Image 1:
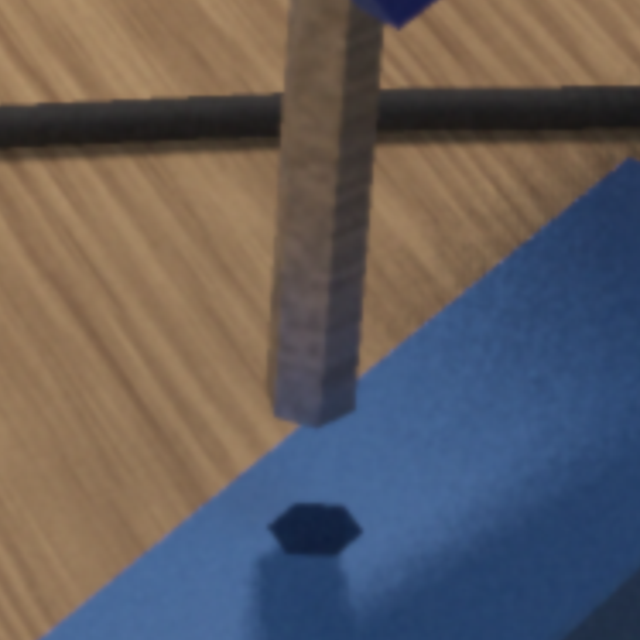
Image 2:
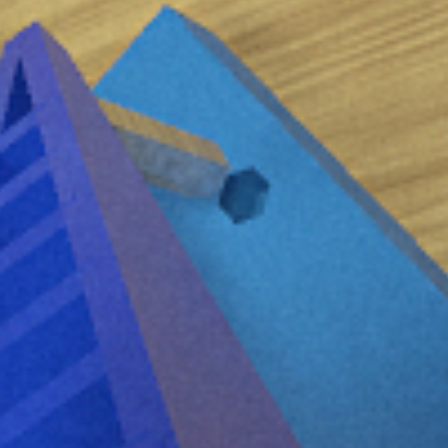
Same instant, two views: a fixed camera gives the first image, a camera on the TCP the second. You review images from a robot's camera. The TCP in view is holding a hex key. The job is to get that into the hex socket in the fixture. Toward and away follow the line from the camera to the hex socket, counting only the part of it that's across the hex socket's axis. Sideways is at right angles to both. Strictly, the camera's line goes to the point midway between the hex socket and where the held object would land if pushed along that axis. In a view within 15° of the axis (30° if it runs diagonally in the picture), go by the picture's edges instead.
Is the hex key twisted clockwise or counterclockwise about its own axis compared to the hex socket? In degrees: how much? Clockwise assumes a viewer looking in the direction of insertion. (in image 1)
clockwise, 13°
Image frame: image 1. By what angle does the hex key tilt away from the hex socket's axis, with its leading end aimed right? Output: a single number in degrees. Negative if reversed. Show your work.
Leading end at [309, 404]
30 mm back along its center line: [334, 47]
If it were straight, that would be at [305, 47]
The difference has a component of 28.4 px right
At about 14.72 px/mm, that's 28.4 / 14.72 = 1.9 mm
Its back end leans asin(1.9 / 30) = 4° that way, so its leading end points left
=> -4
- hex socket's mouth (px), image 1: [315, 529]
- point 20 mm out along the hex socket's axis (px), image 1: [313, 305]
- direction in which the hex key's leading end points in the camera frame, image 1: [-0.06, 0.80, 0.59]
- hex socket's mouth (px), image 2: [244, 195]
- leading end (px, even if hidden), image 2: [206, 171]
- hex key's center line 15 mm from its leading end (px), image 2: [134, 145]
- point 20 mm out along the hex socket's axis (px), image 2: [154, 152]
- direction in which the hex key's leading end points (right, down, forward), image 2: [0.58, 0.21, 0.79]
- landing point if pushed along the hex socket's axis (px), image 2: [251, 193]
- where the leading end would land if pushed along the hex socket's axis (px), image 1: [311, 521]
